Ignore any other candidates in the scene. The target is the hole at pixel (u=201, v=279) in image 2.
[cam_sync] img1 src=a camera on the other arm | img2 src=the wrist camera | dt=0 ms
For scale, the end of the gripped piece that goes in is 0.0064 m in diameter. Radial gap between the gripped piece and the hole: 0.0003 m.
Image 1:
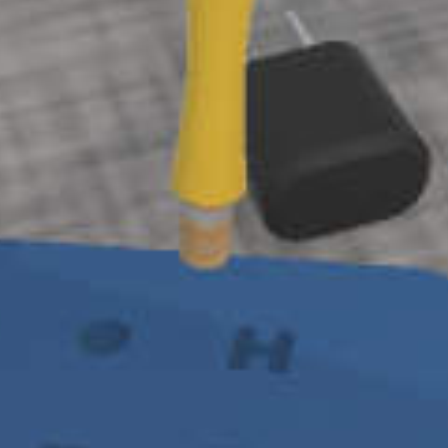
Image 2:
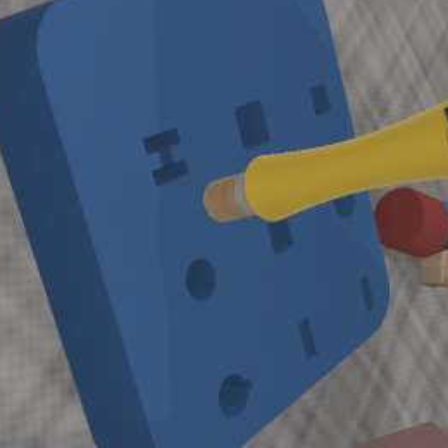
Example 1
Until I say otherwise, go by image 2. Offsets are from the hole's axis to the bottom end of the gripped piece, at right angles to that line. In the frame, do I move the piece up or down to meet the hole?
down
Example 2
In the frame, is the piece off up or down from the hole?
up
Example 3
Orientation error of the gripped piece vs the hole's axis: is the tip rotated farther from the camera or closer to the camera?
Farther
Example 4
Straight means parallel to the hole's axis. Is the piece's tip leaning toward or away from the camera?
It's leaning away from the camera.
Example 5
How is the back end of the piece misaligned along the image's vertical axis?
Tilted up
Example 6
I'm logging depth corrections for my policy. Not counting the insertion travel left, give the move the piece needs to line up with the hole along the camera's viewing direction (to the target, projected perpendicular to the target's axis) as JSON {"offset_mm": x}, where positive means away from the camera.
{"offset_mm": 7.7}
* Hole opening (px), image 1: [104, 337]
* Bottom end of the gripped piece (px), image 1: [204, 254]
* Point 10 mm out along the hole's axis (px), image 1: [93, 280]
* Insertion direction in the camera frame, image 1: [0.06, 0.71, 0.70]
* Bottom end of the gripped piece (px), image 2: [219, 201]
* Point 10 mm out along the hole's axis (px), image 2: [247, 278]
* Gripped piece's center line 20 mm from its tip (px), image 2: [316, 175]
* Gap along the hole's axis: 12.2 mm
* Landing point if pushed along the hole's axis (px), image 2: [162, 207]
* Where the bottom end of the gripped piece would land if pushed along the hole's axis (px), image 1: [212, 325]
